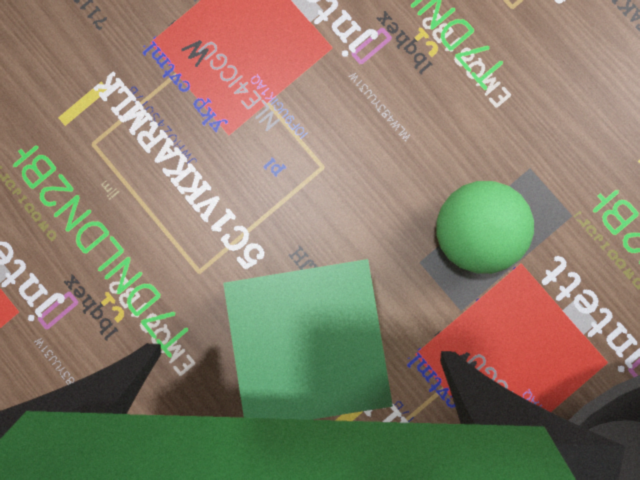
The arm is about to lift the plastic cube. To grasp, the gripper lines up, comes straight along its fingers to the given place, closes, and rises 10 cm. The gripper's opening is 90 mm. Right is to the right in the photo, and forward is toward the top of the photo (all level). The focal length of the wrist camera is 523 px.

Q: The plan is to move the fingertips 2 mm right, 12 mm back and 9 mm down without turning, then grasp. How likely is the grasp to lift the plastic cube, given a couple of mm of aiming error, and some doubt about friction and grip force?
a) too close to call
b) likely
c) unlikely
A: a

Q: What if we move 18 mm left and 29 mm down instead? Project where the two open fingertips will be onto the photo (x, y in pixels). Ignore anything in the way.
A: (138, 336) and (376, 342)

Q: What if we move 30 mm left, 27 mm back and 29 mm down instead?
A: (106, 408) and (344, 415)
